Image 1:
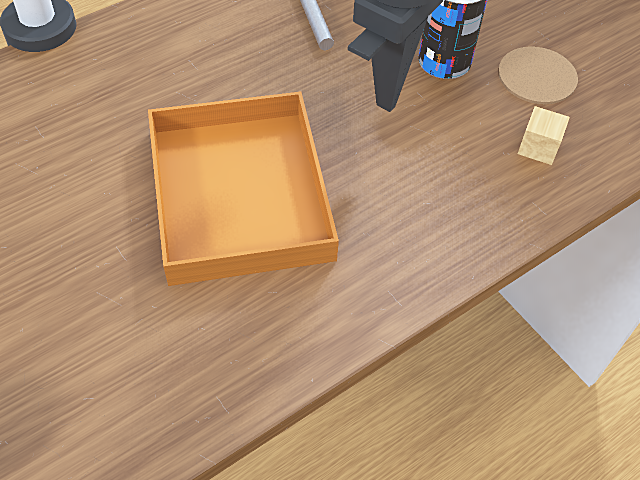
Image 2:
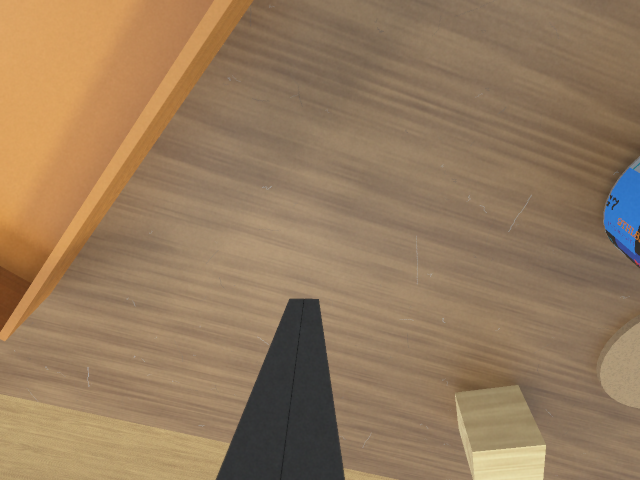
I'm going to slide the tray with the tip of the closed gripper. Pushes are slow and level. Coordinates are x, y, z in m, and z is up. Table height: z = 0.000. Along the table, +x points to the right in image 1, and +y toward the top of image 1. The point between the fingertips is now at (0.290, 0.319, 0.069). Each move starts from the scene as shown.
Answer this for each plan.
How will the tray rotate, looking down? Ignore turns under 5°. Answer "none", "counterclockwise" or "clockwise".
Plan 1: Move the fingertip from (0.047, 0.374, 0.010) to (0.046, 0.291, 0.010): counterclockwise
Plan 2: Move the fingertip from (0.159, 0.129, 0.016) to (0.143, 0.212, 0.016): none
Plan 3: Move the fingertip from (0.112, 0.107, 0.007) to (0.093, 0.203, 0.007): clockwise
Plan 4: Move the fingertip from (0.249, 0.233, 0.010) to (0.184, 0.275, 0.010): counterclockwise
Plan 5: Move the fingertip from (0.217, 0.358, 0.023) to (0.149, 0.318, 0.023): counterclockwise
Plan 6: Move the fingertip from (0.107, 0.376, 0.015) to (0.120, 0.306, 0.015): none
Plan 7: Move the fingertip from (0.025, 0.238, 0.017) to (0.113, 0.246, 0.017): none
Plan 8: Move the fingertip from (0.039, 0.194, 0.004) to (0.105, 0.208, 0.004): counterclockwise
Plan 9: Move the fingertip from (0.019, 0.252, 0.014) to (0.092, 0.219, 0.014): counterclockwise
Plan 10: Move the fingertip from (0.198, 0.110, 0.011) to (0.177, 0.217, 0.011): counterclockwise
